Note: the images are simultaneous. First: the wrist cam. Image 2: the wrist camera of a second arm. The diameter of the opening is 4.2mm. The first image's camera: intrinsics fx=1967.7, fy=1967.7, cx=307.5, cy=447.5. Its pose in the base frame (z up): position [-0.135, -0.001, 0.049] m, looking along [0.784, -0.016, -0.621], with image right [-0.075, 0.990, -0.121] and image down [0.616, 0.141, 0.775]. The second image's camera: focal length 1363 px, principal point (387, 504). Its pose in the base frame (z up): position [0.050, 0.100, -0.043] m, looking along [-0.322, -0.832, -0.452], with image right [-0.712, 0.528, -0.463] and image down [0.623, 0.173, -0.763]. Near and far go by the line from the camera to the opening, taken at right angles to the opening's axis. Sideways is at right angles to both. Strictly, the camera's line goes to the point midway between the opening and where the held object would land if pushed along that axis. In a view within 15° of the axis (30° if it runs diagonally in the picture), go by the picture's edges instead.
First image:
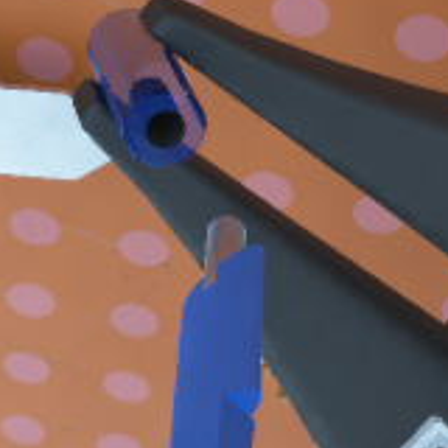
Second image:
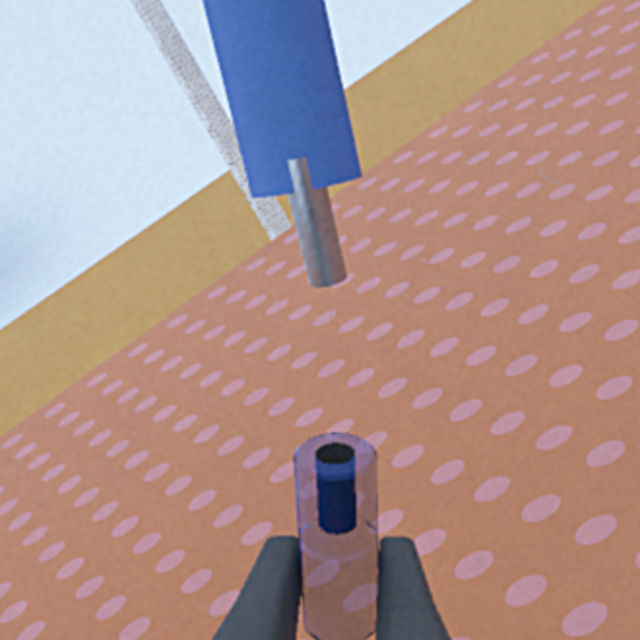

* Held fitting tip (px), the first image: (226, 231)
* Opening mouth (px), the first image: (165, 130)
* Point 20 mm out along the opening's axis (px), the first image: (207, 217)
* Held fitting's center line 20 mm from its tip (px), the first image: (219, 347)
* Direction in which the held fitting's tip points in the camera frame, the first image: [0.00, -0.59, 0.81]
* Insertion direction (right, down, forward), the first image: [-0.25, -0.54, 0.80]
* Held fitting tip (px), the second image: (328, 281)
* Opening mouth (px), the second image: (335, 453)
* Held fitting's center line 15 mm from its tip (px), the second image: (291, 122)
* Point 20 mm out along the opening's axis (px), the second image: (328, 280)
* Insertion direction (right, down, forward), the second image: [0.01, 0.81, 0.59]
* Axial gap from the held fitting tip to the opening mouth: 21.0 mm
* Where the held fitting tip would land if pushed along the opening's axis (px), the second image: (335, 464)
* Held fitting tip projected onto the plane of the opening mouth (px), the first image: (182, 139)
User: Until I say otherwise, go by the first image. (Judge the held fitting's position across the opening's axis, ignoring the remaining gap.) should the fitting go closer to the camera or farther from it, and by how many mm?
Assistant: closer to the camera, 1.8 mm
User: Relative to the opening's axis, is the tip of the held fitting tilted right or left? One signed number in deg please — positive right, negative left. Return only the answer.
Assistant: 14
